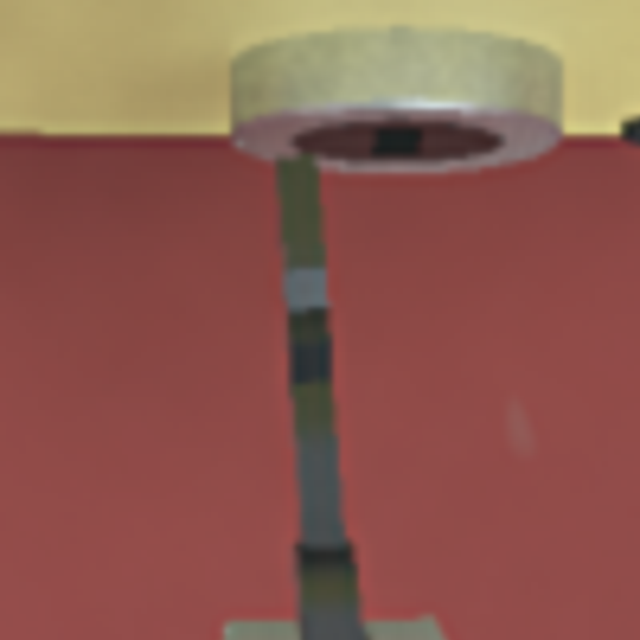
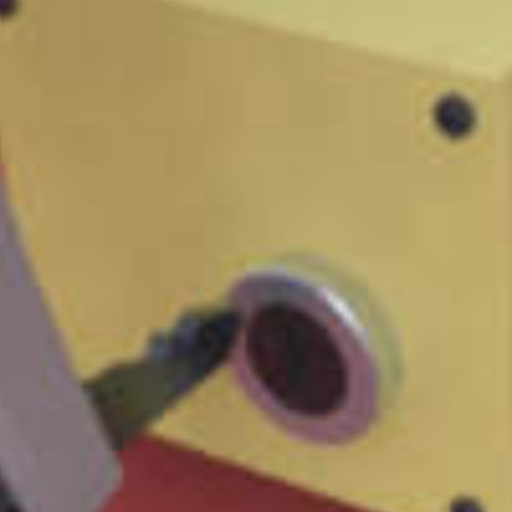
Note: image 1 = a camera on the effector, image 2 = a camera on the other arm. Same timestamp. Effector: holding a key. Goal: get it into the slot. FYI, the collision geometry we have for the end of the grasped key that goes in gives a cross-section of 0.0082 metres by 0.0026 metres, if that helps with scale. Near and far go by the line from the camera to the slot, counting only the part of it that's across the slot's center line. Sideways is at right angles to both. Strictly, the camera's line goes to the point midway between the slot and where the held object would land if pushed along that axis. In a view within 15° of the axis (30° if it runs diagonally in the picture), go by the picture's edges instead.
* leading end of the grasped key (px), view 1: [296, 158]
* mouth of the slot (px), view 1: [397, 142]
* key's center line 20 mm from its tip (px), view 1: [316, 468]
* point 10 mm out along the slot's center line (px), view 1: [397, 292]
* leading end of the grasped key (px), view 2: [232, 312]
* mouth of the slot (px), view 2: [296, 360]
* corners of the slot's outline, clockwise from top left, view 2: [281, 323], [304, 330], [310, 398], [288, 390]
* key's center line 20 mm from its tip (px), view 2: [124, 400]
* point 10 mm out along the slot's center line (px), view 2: [241, 401]
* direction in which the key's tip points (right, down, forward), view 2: [0.43, -0.56, 0.71]
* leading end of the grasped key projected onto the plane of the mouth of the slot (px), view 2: [244, 304]
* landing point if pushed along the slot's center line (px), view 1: [296, 125]
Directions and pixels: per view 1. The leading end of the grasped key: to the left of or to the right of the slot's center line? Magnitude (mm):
7 mm left
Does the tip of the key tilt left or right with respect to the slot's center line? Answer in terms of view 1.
left
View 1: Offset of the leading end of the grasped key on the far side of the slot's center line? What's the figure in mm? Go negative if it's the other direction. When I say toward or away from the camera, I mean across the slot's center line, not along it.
-5
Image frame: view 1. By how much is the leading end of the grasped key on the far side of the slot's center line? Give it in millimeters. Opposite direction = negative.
-5
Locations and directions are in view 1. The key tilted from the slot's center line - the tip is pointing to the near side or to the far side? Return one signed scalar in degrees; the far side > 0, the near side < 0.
-1
